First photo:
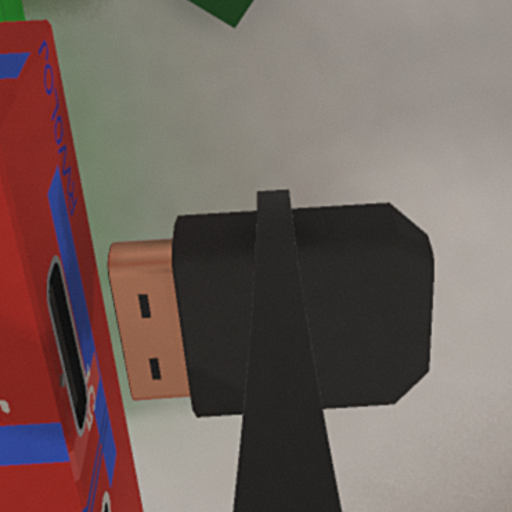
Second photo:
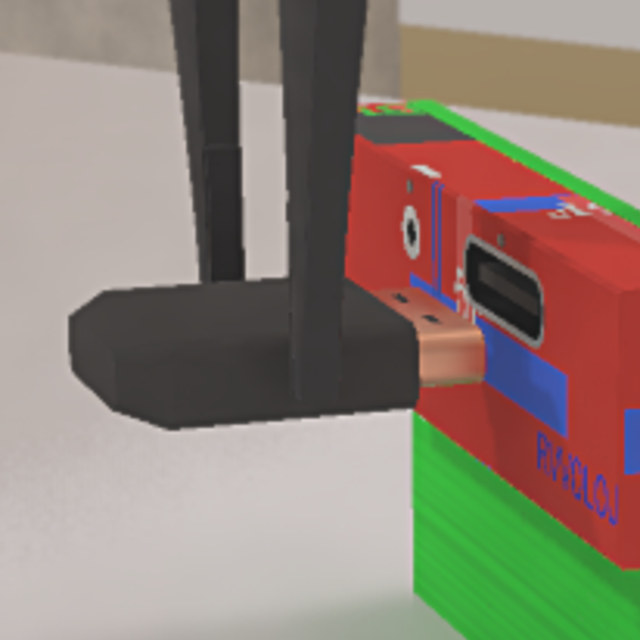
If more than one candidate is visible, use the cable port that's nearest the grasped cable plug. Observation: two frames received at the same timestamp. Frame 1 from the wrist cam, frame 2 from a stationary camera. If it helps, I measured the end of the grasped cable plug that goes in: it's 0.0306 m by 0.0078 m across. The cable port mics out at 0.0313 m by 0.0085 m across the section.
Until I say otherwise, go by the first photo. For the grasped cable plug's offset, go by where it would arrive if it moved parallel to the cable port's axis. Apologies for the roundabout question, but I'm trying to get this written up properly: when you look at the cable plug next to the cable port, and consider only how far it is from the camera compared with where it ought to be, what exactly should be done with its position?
Move it closer to the camera
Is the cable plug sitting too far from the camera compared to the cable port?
Yes
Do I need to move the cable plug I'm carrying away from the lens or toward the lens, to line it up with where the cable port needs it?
I need to move it toward the lens.
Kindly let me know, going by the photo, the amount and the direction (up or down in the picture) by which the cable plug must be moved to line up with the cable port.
Down, 3.4 mm
